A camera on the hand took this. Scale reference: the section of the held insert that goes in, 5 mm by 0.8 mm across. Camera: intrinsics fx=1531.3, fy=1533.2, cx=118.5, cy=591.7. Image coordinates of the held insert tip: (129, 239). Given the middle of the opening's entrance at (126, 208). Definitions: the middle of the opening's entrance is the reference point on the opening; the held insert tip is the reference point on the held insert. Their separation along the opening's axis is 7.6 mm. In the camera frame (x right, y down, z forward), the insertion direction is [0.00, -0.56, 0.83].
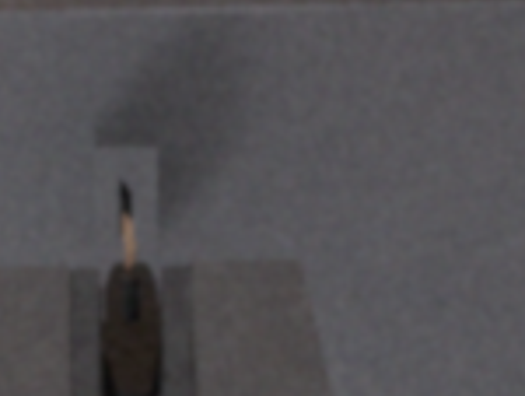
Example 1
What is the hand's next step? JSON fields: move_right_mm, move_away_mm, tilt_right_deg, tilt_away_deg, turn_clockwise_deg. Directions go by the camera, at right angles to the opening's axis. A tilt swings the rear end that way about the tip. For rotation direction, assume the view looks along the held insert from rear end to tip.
{"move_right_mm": -0.2, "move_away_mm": -0.1, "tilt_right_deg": 0, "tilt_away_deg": -1, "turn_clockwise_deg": 0}
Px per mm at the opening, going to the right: 10.4
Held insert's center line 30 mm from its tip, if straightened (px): (133, 385)
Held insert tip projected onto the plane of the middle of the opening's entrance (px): (128, 209)
